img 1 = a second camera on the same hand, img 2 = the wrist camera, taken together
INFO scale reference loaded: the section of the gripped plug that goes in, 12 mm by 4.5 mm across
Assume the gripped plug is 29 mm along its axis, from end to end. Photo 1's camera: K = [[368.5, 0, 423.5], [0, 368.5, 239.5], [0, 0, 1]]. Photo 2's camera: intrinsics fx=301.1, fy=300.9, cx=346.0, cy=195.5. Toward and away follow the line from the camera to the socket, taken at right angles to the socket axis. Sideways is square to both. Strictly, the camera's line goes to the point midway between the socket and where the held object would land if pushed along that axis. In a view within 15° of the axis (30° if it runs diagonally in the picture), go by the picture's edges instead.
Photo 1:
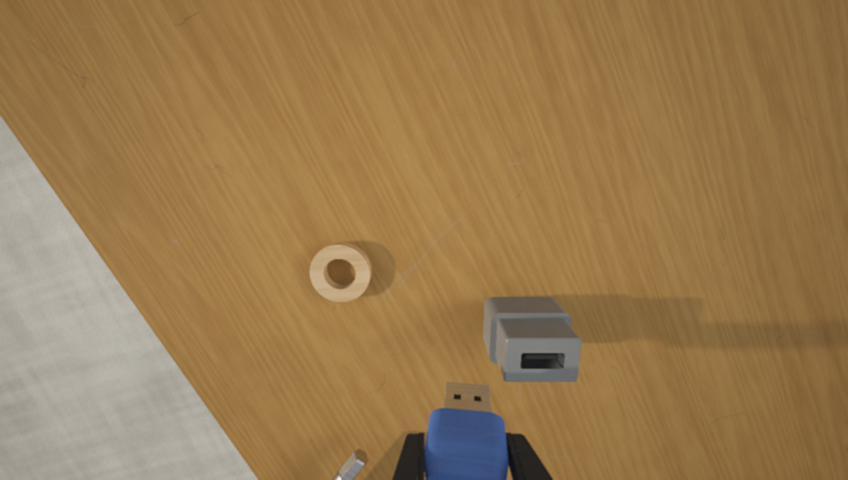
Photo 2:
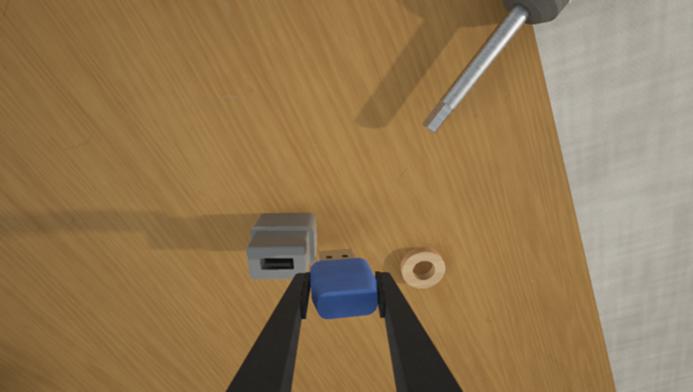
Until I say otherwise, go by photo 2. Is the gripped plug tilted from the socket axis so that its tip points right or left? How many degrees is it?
6 degrees left
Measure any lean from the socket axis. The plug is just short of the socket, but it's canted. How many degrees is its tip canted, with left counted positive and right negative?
+6°
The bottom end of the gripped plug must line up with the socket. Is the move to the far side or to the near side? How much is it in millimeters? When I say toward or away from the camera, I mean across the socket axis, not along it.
10.8 mm to the far side
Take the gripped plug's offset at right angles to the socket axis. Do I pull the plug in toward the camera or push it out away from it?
Push it out away from the camera, 10.8 mm.
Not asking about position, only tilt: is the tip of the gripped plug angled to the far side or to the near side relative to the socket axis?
Far side
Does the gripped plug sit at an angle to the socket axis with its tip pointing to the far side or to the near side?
Far side
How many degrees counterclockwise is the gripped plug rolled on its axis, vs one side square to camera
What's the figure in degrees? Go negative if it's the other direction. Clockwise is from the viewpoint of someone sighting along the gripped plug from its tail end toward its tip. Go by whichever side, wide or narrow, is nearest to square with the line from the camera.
-12
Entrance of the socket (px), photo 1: [542, 361]
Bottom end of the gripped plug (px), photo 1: [467, 389]
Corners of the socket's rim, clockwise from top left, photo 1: [521, 353], [565, 353], [563, 368], [520, 368]
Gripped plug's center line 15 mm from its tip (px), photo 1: [466, 433]
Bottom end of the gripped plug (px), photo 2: [335, 255]
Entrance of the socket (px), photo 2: [276, 263]
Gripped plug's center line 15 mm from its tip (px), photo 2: [340, 276]
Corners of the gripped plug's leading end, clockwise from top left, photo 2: [318, 250], [352, 248], [352, 259], [318, 262]
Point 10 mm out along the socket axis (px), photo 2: [271, 280]
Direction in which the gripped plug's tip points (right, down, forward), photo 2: [-0.15, -0.24, 0.96]
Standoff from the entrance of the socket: 4.4 mm
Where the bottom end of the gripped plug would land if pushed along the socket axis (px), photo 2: [335, 249]
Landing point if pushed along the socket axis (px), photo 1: [465, 380]
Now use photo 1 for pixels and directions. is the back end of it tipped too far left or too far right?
left
